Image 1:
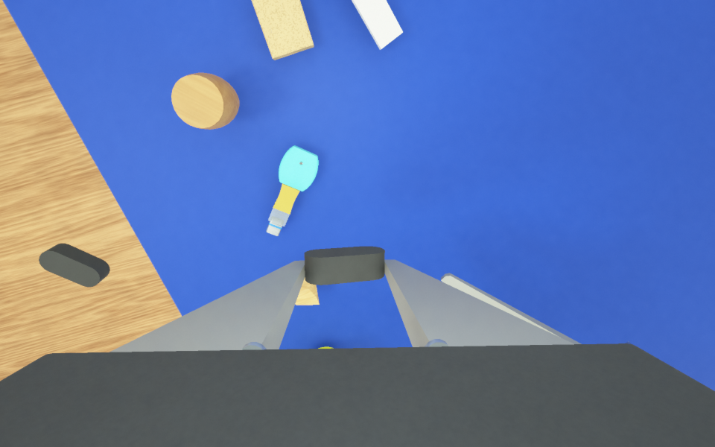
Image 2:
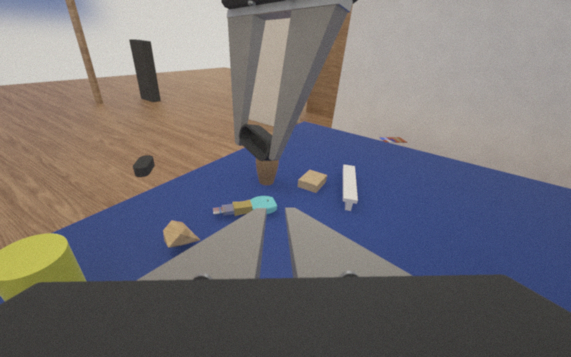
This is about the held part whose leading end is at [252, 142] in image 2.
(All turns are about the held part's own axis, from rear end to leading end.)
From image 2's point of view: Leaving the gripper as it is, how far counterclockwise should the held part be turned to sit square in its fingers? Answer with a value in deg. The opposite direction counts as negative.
+15

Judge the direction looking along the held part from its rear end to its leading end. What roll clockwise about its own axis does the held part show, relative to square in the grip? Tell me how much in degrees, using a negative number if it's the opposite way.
-15

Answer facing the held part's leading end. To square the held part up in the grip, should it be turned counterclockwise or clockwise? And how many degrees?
counterclockwise, 15°

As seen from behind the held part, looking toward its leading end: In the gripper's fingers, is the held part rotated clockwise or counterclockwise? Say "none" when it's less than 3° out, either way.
counterclockwise
